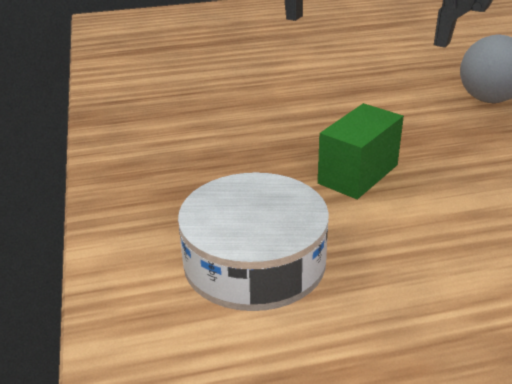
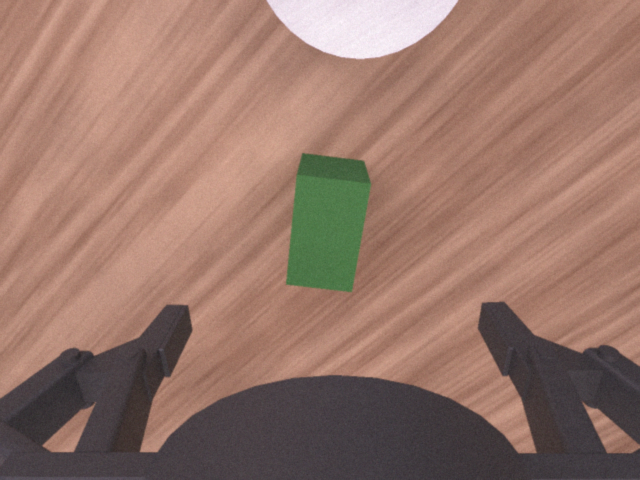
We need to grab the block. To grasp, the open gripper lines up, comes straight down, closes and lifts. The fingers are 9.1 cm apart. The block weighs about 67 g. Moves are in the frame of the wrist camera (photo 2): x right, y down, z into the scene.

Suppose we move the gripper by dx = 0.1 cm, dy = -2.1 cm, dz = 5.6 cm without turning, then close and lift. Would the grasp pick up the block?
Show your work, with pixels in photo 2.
Open fingertips: [230, 248] and [433, 246]
Their height above the table: 4.7 cm
Way in: clear.
Between the pads: nothing. They close 0.6 cm short of it.
Answer: No

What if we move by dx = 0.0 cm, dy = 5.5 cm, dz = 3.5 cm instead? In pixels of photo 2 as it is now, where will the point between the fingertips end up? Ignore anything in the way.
[330, 437]

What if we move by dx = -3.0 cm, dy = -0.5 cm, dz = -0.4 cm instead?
[237, 302]

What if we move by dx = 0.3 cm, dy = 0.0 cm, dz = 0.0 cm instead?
[342, 315]

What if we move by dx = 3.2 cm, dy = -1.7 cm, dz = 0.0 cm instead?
[434, 263]
